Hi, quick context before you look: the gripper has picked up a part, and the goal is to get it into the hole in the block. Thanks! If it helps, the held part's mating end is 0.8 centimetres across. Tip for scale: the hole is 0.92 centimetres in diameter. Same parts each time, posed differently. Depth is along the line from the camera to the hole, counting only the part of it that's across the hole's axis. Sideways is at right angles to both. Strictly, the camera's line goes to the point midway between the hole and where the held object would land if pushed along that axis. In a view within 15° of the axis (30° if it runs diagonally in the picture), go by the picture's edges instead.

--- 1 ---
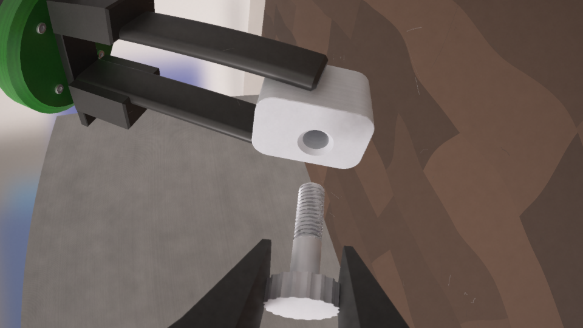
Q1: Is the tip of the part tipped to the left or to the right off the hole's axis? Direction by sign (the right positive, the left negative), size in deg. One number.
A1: 0.0

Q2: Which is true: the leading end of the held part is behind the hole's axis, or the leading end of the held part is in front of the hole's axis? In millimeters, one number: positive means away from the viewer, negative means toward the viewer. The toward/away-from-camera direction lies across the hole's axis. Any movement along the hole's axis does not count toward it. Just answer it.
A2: 0.0

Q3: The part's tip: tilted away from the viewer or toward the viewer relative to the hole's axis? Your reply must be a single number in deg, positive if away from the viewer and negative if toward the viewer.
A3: 0.0

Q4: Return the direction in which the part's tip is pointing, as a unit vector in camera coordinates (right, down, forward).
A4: [0.10, -0.74, 0.66]

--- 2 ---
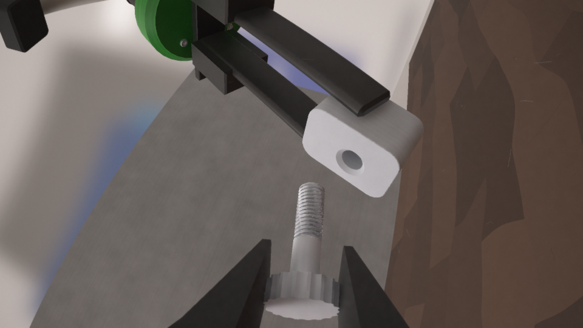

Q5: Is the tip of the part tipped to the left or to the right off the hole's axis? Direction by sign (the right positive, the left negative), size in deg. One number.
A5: -29.1

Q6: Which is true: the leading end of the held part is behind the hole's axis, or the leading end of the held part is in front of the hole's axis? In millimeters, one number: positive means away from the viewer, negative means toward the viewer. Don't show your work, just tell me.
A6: -12.3

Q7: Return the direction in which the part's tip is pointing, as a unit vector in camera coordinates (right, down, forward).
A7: [0.10, -0.74, 0.66]

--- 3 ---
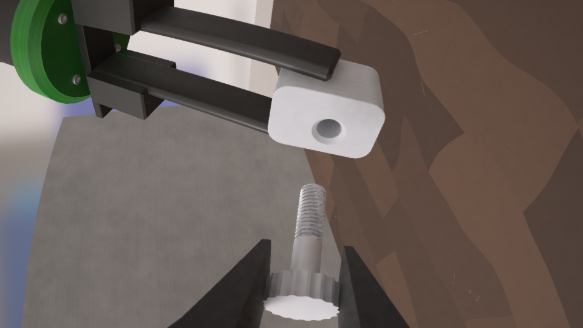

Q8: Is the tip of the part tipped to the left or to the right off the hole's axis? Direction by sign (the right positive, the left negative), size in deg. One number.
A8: 0.0

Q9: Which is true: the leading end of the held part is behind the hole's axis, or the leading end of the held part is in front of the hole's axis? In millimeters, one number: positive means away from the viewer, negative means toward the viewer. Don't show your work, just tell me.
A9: 0.6

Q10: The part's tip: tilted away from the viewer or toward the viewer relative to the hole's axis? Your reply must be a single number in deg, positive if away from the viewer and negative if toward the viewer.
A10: 0.0

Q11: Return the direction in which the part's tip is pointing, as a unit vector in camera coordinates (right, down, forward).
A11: [0.12, -0.72, 0.68]

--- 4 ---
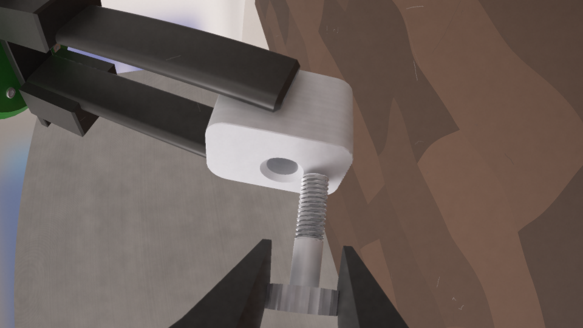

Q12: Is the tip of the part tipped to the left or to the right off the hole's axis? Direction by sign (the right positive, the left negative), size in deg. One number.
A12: 0.1

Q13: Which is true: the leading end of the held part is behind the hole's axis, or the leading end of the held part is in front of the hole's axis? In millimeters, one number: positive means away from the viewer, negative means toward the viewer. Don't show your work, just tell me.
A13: 0.5

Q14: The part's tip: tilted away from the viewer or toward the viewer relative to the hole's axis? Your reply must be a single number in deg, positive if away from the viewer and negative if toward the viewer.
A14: -10.6

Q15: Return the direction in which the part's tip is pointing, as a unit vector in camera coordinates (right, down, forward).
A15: [0.12, -0.91, 0.41]

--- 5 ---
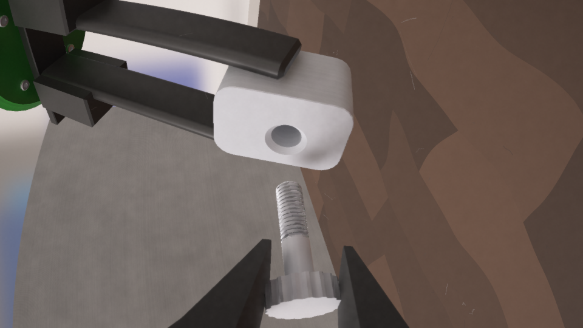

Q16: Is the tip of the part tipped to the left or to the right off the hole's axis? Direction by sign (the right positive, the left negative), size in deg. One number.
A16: -12.0

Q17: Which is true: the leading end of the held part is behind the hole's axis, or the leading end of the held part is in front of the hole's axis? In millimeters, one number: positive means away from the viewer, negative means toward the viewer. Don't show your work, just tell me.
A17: 11.0

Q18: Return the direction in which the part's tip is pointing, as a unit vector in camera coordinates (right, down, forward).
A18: [-0.11, -0.76, 0.65]

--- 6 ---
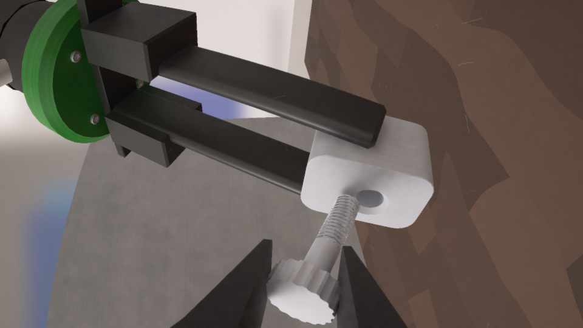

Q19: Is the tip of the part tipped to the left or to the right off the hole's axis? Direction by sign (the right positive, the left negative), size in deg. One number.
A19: 12.8

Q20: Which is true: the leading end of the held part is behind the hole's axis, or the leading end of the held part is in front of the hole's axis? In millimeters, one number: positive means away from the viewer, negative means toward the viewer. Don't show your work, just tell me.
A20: -2.2

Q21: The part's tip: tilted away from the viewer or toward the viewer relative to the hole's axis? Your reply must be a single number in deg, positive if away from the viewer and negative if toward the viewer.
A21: 6.9

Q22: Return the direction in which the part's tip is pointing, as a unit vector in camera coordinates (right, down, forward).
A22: [0.43, -0.57, 0.70]

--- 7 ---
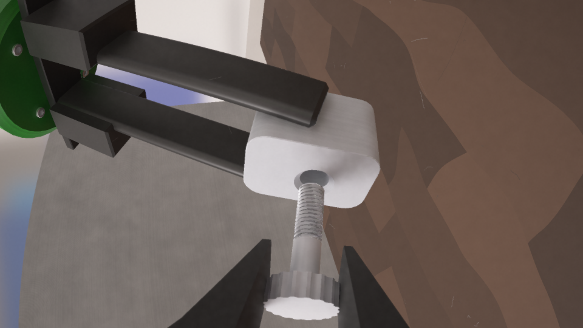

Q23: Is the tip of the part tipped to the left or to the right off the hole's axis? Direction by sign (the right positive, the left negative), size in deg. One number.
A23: 0.0

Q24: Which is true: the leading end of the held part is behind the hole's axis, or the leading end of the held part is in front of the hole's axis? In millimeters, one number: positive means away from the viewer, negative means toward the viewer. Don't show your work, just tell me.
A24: 0.0

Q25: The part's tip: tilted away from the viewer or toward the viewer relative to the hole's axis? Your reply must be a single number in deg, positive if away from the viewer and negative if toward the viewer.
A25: 0.2

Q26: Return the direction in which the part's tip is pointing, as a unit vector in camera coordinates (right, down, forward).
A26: [0.10, -0.74, 0.67]
